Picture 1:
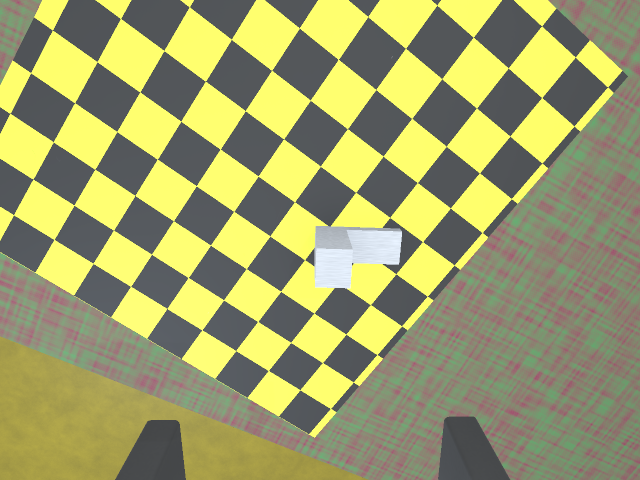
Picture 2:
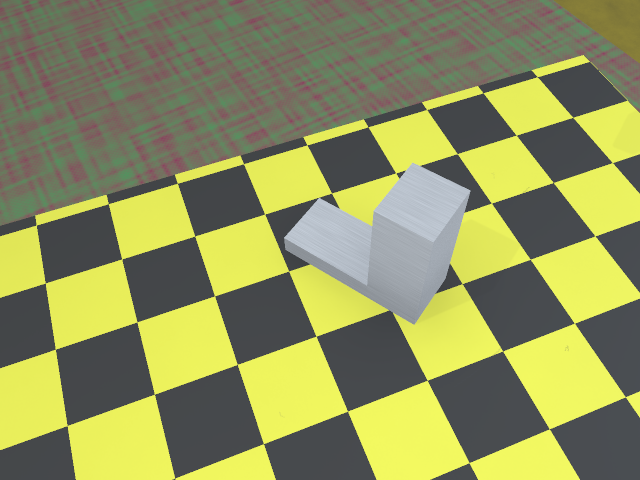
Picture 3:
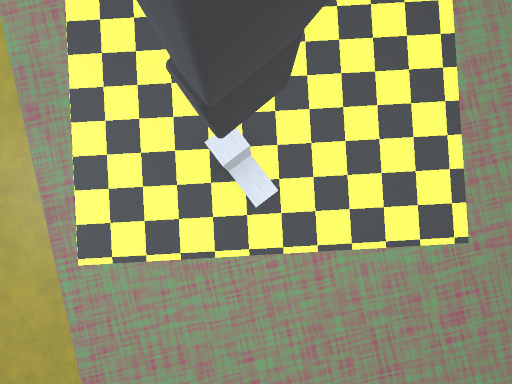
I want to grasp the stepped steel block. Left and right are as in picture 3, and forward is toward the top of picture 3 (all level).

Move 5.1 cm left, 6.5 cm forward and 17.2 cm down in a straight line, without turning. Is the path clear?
Yes.
